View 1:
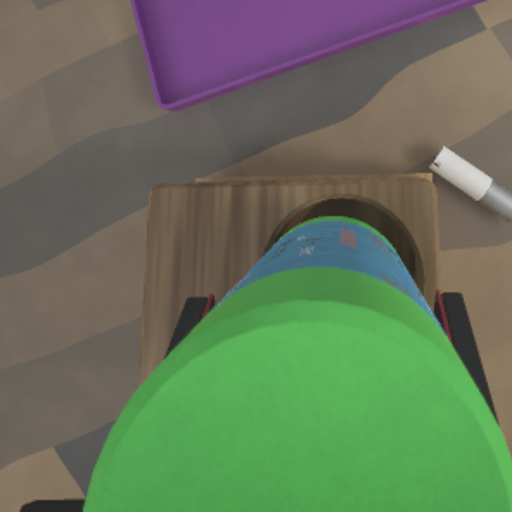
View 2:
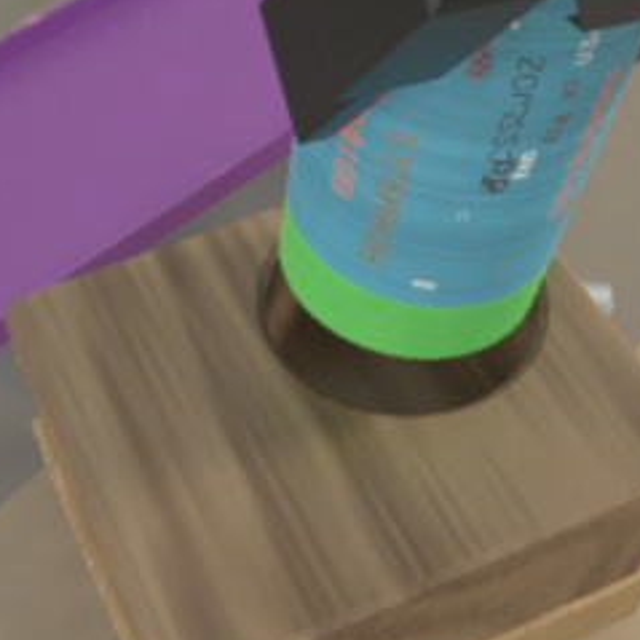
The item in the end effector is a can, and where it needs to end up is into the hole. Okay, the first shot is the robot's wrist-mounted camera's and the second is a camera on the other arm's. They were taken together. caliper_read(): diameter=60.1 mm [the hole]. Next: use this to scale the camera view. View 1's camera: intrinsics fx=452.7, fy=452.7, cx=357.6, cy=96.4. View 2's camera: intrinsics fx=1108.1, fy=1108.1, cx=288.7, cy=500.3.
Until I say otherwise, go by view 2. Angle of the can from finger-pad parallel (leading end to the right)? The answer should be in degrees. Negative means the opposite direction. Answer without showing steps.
0
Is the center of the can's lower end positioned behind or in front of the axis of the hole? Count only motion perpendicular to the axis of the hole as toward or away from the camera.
in front
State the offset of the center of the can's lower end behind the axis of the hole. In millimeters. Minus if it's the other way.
-2.3
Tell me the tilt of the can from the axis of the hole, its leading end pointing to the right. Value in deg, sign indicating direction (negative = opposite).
-6
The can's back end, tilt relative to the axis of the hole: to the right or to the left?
right
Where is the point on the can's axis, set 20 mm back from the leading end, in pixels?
[427, 189]
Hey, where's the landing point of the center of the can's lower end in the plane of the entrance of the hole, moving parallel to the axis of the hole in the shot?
[401, 304]
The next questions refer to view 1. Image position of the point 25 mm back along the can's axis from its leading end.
[330, 314]
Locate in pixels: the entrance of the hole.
[340, 278]
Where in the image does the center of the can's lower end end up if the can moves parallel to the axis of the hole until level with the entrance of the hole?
[337, 283]
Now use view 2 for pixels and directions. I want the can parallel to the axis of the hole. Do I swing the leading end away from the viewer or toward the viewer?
away
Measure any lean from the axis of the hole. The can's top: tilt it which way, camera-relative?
Toward the camera.
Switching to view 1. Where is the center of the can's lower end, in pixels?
[332, 291]
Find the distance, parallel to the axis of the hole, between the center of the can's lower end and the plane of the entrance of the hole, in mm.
13.1 mm
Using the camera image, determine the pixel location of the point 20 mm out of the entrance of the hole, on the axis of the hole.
[333, 291]
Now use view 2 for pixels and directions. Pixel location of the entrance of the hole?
[402, 296]
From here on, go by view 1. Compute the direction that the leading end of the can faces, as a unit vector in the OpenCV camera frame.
[-0.02, 0.16, 0.99]
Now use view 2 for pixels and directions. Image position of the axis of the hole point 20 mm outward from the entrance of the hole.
[410, 231]
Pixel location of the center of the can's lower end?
[406, 263]
